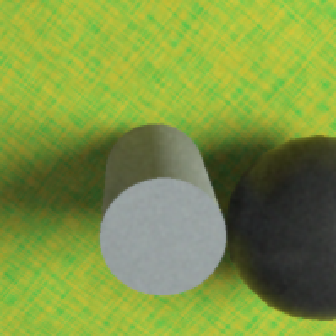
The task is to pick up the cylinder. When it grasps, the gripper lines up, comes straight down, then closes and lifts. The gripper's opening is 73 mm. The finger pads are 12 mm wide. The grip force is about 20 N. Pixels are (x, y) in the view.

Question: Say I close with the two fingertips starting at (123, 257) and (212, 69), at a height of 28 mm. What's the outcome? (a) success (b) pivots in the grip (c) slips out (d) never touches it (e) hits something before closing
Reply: a
